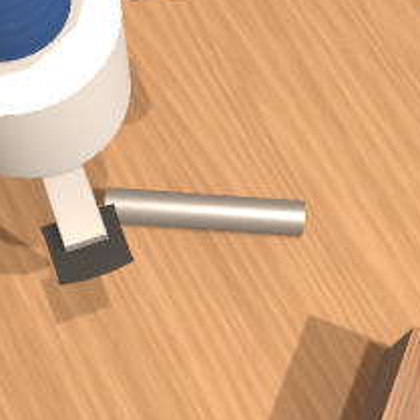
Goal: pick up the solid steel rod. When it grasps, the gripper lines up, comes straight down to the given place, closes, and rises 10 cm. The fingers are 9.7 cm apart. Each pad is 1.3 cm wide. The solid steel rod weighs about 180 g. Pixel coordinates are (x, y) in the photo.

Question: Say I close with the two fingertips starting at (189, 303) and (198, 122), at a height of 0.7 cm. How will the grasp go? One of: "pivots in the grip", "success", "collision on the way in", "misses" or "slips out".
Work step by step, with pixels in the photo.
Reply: Way in: clear.
The fingers overlap it by 1.0 cm from their tips.
Width at the pads: 1.7 cm
Once gripped, the pads press on it head-on.
Weight: about 180 g
Center of mass: (205, 211), 0.5 cm horizontally from the middle of where it's gripped
The pads can hold that.
Answer: success
